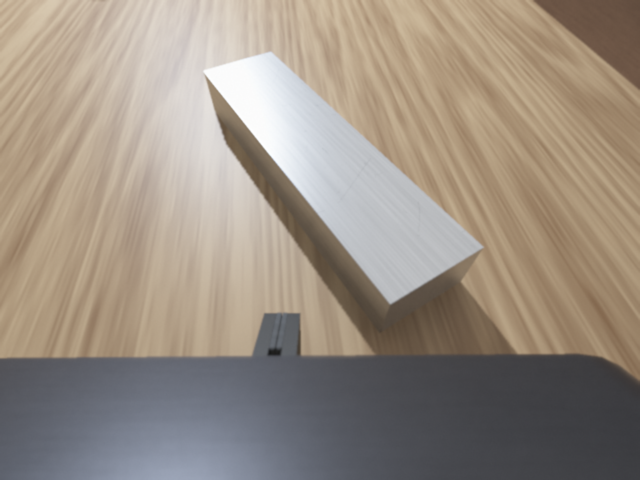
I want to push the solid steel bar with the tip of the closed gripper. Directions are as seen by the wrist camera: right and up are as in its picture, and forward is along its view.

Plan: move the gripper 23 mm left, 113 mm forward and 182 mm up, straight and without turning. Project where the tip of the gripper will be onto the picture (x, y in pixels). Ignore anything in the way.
(265, 14)

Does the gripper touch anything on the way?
Yes.

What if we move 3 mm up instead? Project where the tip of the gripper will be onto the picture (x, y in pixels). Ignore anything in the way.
(283, 322)

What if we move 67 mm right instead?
(476, 330)
